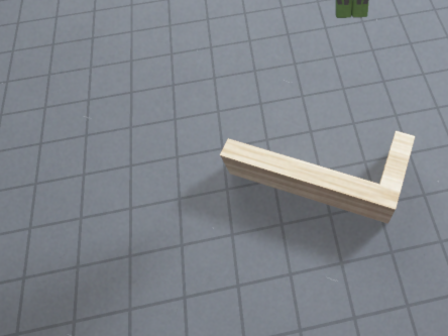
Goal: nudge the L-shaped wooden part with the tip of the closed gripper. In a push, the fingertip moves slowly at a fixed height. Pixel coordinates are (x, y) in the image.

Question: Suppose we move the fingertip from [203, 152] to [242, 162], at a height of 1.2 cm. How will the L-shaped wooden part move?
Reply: It slides along with almost no turn.
